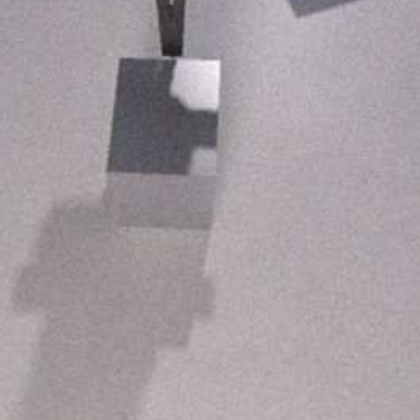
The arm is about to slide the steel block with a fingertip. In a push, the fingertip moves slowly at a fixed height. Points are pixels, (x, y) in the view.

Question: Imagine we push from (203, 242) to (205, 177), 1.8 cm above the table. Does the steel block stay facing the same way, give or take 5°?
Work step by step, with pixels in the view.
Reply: In the view, it goes mostly up.
The center of mass is at (166, 146). Projected to the push's height, it's at (167, 160).
The push's line passes right of the center of mass.
Pushing up, right of the center of mass, turns it counterclockwise.
Answer: No.
